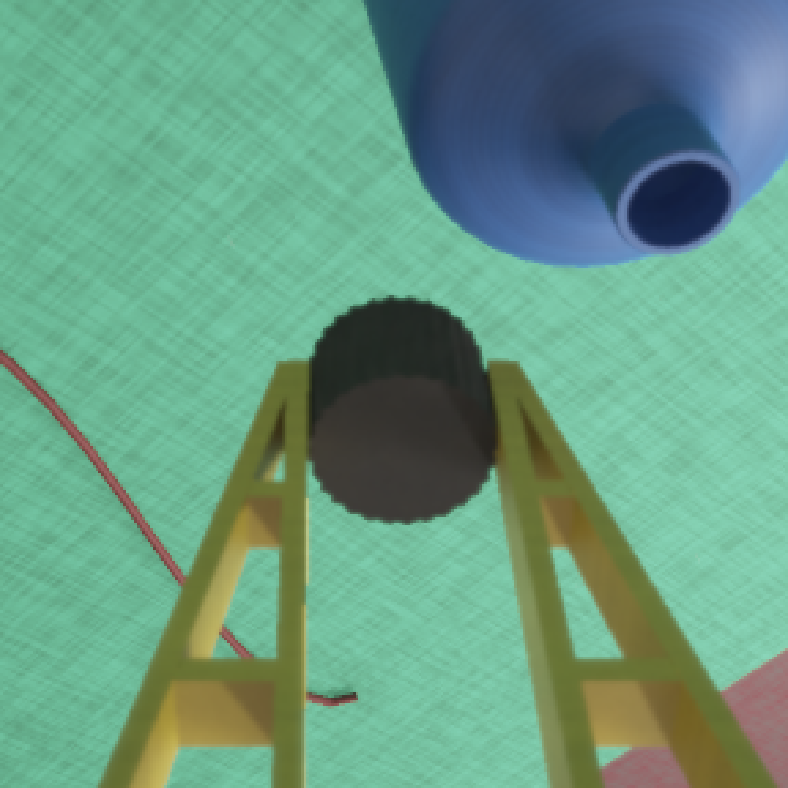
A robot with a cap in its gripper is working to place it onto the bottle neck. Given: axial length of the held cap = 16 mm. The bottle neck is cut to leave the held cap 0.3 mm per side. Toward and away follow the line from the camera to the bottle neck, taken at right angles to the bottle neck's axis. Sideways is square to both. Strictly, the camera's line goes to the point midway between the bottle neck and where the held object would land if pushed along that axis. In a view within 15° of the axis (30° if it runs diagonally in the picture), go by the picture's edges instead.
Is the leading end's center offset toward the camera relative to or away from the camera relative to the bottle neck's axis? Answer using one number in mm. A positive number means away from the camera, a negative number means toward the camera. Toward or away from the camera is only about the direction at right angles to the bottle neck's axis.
1.0
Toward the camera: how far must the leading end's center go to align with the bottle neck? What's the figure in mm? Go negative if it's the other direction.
1.0
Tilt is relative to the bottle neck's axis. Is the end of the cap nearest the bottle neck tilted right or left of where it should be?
right
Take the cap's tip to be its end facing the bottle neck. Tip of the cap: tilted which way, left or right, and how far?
3° to the right
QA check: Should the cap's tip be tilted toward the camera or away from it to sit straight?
The tip should be tilted 8° toward the camera.
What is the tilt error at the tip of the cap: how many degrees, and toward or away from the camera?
8° away from the camera
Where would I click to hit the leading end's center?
(395, 369)
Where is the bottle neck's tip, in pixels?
(678, 205)
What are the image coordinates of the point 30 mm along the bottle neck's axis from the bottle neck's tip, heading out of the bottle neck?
(772, 367)
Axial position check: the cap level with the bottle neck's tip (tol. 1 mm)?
no
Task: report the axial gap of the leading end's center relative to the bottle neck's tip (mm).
9.0 mm
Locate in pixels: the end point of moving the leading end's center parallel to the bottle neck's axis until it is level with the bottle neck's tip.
(384, 321)
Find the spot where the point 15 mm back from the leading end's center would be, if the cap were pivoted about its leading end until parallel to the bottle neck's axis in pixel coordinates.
(416, 457)
